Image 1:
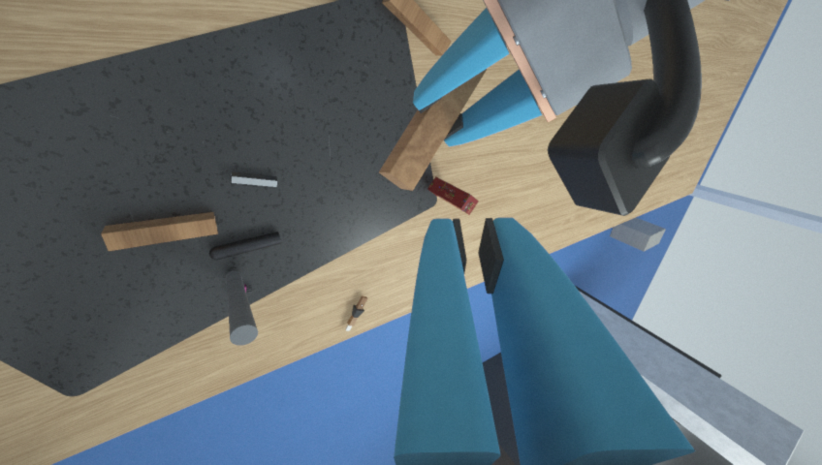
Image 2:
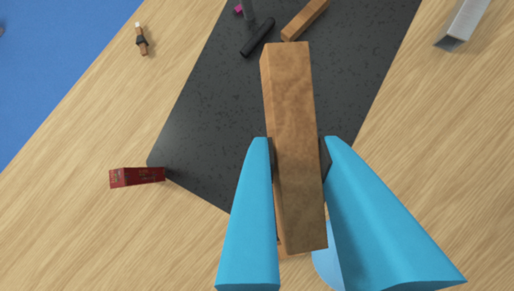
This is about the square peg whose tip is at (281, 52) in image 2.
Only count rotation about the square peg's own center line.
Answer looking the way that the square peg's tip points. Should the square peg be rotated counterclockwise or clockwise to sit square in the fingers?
Counterclockwise
